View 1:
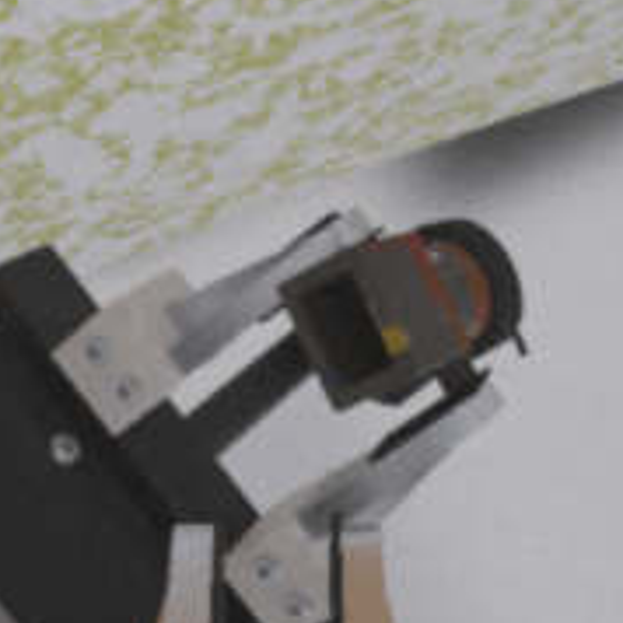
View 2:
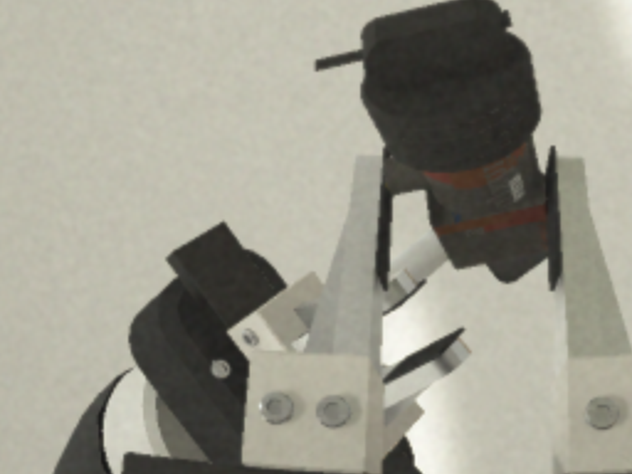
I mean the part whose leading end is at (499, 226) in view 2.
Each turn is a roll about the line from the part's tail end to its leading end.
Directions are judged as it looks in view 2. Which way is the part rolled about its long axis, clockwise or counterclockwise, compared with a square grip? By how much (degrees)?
9° counterclockwise
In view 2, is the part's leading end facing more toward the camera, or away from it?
Away
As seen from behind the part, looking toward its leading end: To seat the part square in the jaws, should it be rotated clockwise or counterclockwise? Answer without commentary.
Clockwise
